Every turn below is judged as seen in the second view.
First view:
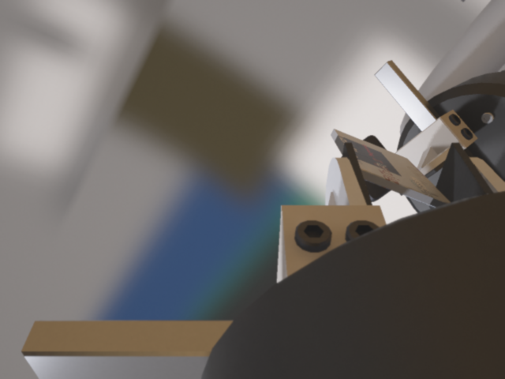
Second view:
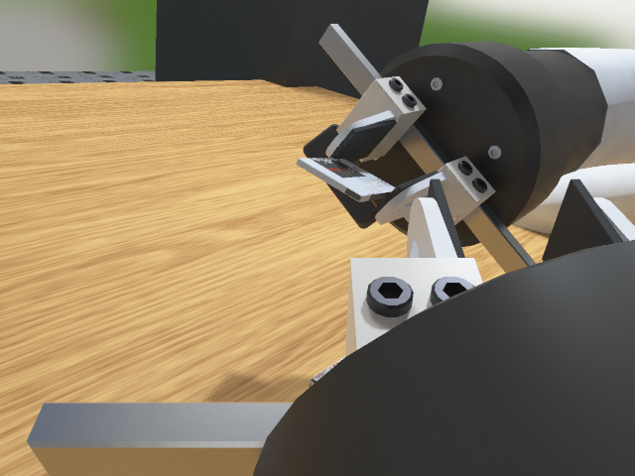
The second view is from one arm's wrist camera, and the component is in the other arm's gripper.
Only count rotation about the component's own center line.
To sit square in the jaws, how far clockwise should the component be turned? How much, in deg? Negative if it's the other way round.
22
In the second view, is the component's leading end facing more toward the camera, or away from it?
toward
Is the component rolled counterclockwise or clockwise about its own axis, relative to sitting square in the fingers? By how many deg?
counterclockwise, 22°
